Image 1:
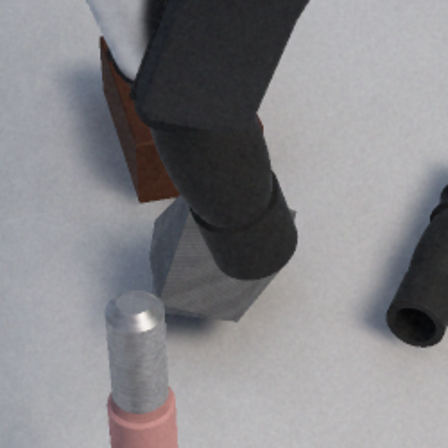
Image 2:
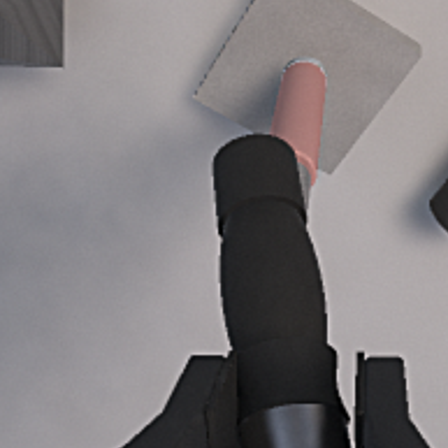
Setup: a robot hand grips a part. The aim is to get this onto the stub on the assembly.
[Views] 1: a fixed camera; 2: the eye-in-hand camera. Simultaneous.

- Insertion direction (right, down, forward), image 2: [0.00, -0.58, 0.81]
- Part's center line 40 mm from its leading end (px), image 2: (285, 379)
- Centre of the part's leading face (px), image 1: (255, 243)

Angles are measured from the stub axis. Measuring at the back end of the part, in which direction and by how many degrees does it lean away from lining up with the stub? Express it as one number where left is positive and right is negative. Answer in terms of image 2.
-14°

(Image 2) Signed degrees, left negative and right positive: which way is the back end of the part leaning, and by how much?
+14°
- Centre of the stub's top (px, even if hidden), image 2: (279, 237)
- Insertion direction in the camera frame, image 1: [0.02, 0.81, 0.58]
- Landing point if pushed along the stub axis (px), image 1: (255, 275)
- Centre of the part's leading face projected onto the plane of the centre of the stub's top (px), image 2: (258, 143)
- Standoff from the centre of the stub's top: 6.6 mm
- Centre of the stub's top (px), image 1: (133, 302)

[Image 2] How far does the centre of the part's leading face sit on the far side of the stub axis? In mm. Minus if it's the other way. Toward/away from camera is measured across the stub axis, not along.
-18.8

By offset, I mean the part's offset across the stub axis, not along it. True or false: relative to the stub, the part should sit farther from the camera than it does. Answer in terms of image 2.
True
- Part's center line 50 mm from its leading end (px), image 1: (160, 28)
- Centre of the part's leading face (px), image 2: (254, 162)
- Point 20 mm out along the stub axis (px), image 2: (268, 309)

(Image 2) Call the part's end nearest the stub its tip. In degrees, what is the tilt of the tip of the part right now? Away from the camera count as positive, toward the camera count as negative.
-14°

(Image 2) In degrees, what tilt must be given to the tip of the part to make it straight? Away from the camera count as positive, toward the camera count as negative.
+14°
